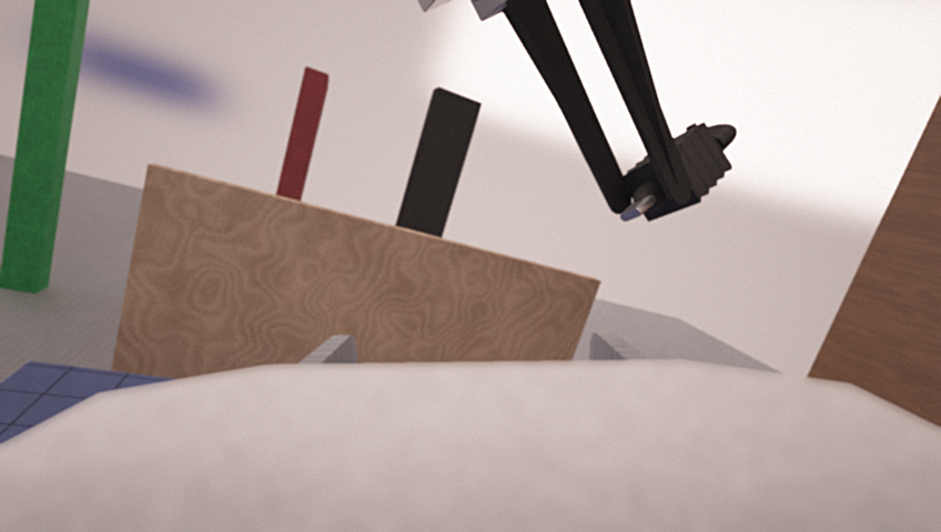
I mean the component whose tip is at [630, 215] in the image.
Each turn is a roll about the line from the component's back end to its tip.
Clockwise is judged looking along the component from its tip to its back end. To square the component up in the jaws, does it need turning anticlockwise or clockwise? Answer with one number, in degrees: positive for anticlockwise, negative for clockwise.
-11

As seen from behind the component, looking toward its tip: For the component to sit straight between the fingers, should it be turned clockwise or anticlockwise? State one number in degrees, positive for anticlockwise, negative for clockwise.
+11

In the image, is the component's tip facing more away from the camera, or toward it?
Toward

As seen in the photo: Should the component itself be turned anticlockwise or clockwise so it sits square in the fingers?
Clockwise

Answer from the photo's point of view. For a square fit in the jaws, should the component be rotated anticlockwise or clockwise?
Clockwise
